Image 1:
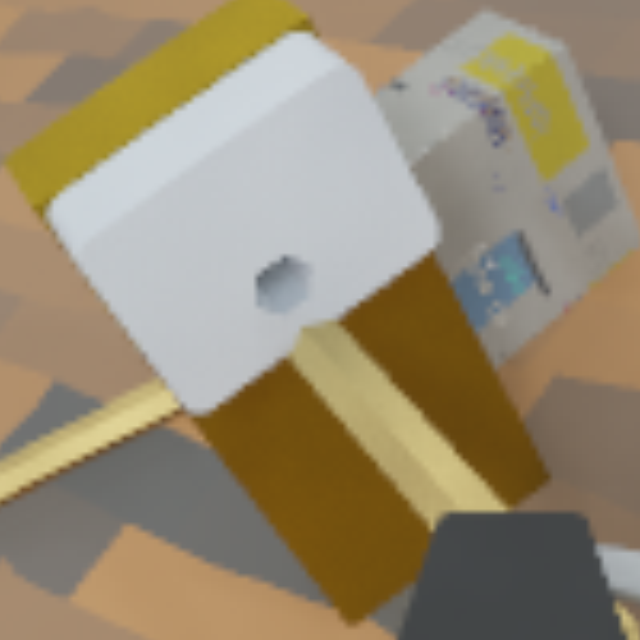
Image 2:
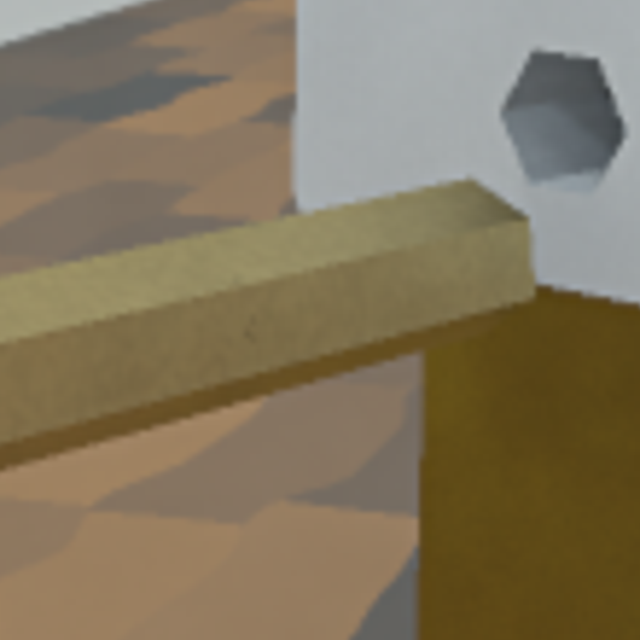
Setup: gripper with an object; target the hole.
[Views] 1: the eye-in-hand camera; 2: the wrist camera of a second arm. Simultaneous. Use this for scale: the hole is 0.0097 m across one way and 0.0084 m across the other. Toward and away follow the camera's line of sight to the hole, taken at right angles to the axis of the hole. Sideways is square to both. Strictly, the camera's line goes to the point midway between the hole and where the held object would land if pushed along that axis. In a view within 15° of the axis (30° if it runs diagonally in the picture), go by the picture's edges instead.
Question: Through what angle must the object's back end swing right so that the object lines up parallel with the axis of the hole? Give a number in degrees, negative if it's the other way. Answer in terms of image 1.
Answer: 0.0
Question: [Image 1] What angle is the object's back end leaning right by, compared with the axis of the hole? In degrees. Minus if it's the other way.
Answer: 0.0
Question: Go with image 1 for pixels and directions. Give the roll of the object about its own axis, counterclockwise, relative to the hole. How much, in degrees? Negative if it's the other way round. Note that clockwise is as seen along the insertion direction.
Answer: -22.5
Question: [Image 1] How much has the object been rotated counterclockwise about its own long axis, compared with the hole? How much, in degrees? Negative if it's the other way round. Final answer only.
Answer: -22.5
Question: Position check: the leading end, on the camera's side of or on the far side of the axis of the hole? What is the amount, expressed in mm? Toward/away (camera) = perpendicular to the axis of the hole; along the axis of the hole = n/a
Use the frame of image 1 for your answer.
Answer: far side, 7.2 mm
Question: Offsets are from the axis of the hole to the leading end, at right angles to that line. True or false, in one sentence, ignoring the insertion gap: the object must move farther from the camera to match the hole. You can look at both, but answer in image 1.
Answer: False, it must not move farther from the camera.
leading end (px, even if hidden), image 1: (317, 345)
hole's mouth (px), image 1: (284, 285)
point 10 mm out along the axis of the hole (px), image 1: (313, 318)
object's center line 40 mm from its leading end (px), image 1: (455, 503)
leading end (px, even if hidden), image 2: (483, 254)
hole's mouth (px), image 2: (563, 122)
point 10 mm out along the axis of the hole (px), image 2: (460, 142)
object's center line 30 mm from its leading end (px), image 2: (122, 344)
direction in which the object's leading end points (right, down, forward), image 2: [0.54, -0.14, 0.83]
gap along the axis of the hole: 6.1 mm
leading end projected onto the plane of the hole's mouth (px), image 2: (544, 239)
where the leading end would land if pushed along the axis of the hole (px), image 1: (300, 325)
